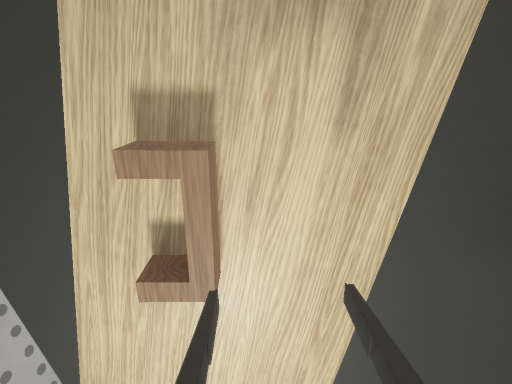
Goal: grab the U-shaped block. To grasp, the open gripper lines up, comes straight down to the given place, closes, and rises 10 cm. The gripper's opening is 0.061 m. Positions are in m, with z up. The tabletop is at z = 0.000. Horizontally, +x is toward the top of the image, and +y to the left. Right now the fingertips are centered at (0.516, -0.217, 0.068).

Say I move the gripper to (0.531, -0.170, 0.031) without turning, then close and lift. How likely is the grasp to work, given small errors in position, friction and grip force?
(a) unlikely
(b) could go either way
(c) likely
b

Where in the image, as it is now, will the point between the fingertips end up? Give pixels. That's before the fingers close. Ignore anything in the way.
(196, 232)

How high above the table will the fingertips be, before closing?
0.031 m
